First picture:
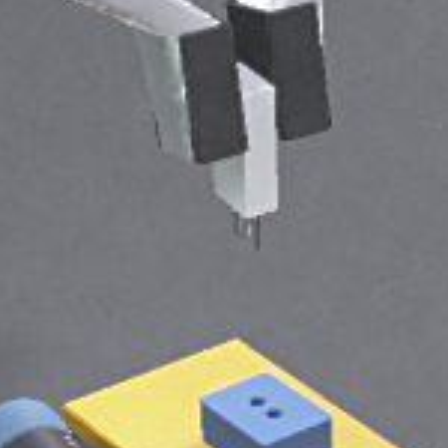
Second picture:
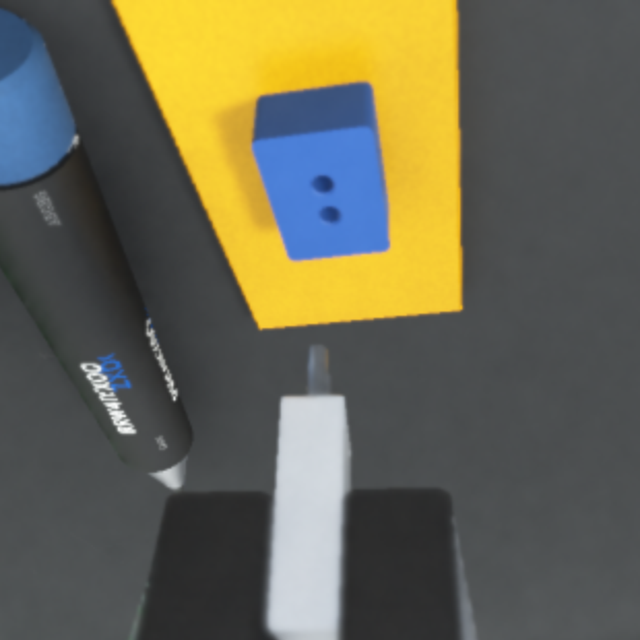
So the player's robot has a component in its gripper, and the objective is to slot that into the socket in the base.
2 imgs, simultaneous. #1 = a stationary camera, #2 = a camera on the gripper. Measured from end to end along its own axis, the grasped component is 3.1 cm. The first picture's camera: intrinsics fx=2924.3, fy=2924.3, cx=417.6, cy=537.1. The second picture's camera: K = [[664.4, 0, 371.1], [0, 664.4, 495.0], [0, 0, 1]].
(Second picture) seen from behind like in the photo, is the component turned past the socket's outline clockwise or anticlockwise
clockwise
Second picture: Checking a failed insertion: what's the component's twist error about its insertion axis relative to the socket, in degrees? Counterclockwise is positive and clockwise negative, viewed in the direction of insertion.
-6°
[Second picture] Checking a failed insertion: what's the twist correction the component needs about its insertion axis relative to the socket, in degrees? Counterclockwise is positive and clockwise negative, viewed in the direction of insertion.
6°
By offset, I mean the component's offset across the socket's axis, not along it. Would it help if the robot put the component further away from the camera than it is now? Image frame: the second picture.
Yes
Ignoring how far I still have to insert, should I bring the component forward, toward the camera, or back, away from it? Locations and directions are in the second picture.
I should bring it back.
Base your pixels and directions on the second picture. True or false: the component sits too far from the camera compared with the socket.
False
